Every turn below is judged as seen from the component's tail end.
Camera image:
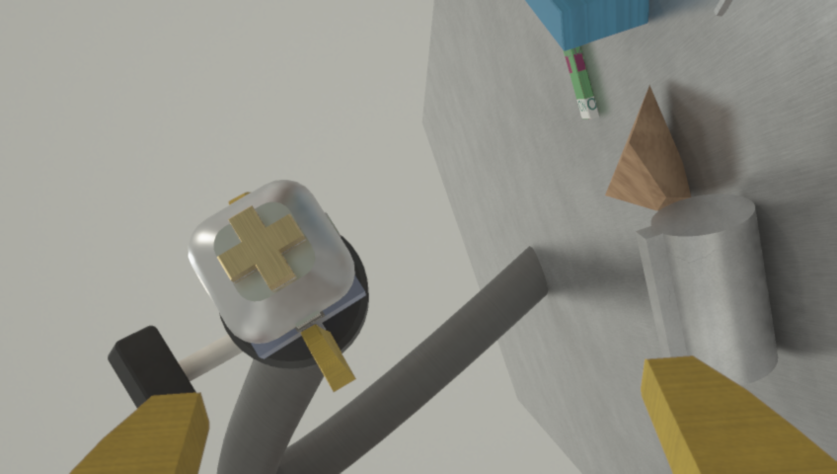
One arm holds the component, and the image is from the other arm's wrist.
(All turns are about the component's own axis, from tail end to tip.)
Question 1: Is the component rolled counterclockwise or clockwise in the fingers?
Clockwise

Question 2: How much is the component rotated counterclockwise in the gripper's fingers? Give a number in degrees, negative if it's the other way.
-2
